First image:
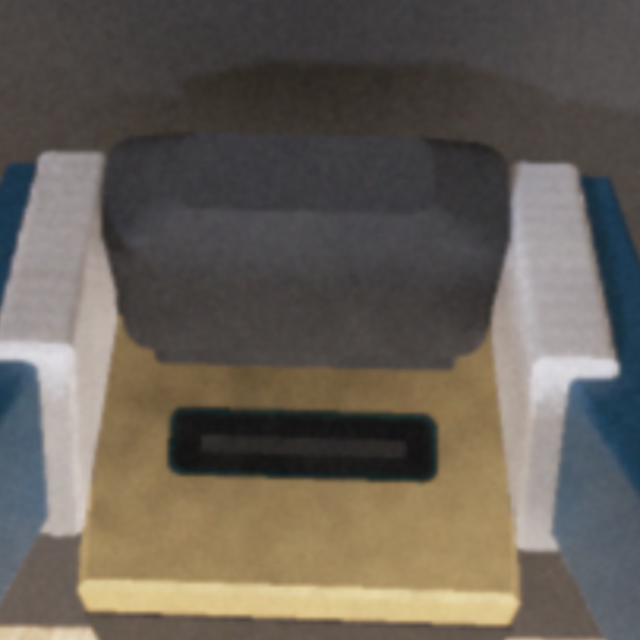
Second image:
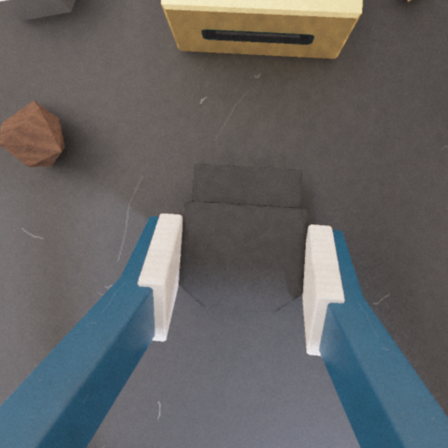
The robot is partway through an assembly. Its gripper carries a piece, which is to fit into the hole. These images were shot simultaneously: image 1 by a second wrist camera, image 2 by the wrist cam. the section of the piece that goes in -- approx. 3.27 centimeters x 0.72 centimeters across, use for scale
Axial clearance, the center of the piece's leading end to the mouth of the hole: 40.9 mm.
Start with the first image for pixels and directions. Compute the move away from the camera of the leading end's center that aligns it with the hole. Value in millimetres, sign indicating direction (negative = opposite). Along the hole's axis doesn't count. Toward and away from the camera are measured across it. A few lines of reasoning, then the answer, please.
The first image: leading end at (305, 336), hole at (302, 444)
The second image: leading end at (248, 167), hole at (257, 37)
Let g be the gap along the axis, d the offset away from the first image's camera, and s the offset to the right in the first image
s ≈ 0.0 mm
In the first image it looks 11.7 mm out along the axis: 0.29 g + 0.96 d = 11.7
In the second image it looks 38.4 mm out along the axis: 0.94 g + 0.34 d = 38.4
Solving: g = 40.9 mm, d = -0.2 mm
Answer: 0.2
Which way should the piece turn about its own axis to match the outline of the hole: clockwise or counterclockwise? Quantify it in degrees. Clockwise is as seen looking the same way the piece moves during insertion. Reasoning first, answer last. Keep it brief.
Across its leading end, its midline runs from (155, 332) to (455, 340)
Matched to the hole, that would run from (155, 332) to (455, 340)
So it's rolled about 0°
Answer: 0 degrees
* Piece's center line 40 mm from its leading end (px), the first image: (305, 186)
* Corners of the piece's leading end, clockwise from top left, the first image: (157, 302), (455, 309), (456, 372), (154, 364)
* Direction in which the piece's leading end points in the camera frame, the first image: [0.05, 0.41, 0.91]
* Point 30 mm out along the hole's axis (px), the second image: (250, 132)
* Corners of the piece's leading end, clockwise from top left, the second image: (194, 163), (302, 169), (300, 171), (196, 165)
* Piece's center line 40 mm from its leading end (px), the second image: (239, 298)
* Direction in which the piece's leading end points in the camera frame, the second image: [0.07, -1.00, 0.04]
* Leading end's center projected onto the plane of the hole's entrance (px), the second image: (257, 37)
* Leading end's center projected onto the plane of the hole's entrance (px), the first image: (303, 444)
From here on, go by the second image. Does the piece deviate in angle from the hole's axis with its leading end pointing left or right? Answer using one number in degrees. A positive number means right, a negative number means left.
0
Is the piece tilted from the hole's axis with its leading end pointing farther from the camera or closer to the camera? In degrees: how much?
0 degrees
